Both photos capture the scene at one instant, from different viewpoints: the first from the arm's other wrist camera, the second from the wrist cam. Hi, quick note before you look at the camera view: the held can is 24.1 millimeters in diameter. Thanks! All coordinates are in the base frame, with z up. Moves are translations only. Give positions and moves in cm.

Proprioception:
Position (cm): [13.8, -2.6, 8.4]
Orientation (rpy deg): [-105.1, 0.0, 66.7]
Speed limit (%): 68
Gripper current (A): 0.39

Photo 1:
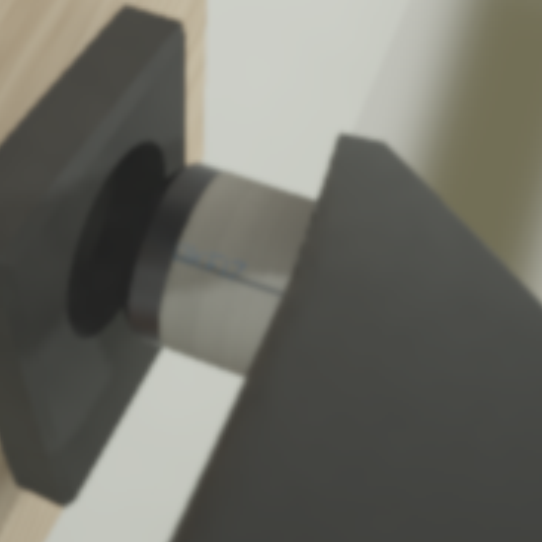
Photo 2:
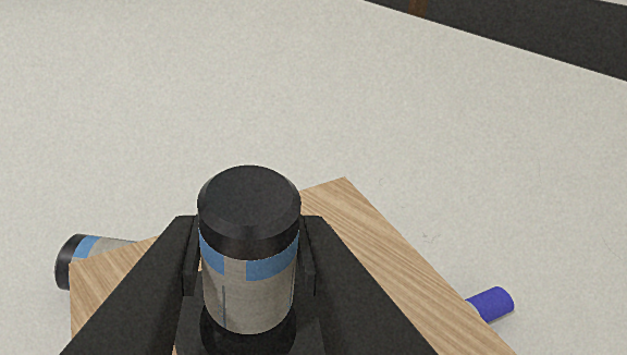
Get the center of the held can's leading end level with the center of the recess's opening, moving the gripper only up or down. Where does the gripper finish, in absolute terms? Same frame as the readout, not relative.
[13.8, -2.6, 8.0]

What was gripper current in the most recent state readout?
0.39 A
